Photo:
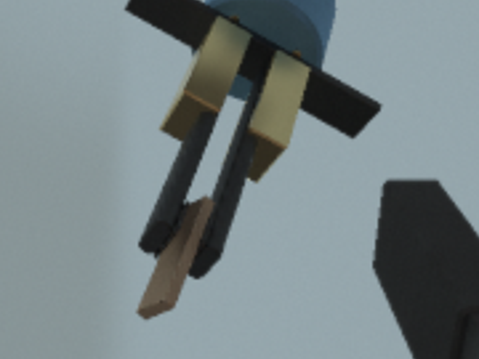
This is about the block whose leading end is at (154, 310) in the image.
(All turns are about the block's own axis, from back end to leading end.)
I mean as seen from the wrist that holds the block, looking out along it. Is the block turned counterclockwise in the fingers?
yes

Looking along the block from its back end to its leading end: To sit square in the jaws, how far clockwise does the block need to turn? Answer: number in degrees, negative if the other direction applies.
18

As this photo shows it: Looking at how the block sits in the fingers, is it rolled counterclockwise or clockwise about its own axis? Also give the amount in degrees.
clockwise, 18 degrees

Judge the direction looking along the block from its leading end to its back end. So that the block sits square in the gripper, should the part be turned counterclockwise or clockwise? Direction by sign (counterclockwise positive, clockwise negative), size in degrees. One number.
18
